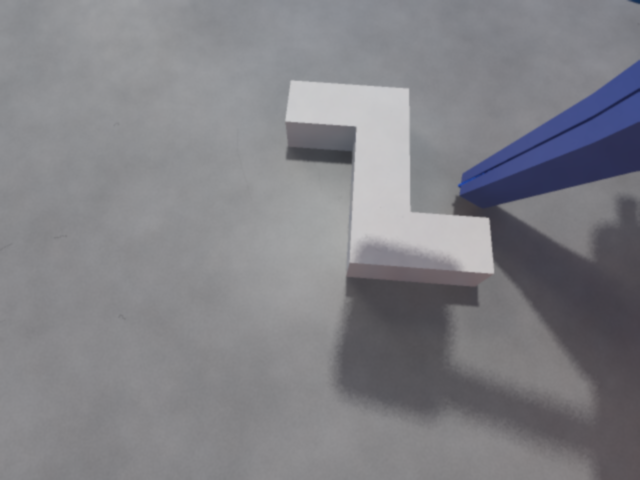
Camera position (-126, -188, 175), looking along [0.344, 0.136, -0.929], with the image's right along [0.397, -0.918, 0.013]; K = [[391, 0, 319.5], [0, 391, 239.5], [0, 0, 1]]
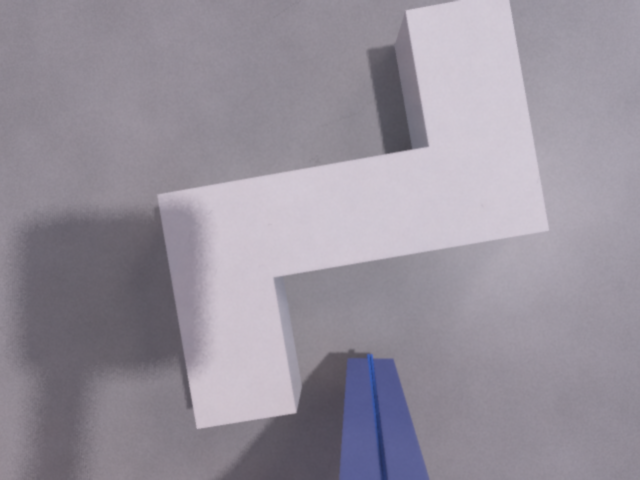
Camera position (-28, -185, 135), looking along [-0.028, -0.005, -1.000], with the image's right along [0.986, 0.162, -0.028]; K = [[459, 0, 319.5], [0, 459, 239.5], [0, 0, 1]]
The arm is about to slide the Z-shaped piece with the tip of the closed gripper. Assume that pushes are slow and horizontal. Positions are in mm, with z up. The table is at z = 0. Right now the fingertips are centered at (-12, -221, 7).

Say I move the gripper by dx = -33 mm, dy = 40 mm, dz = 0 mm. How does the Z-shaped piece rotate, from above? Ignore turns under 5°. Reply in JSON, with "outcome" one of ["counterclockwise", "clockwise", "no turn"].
{"outcome": "clockwise"}

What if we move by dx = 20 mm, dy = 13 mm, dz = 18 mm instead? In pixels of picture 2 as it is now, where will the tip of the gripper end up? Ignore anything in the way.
(466, 359)
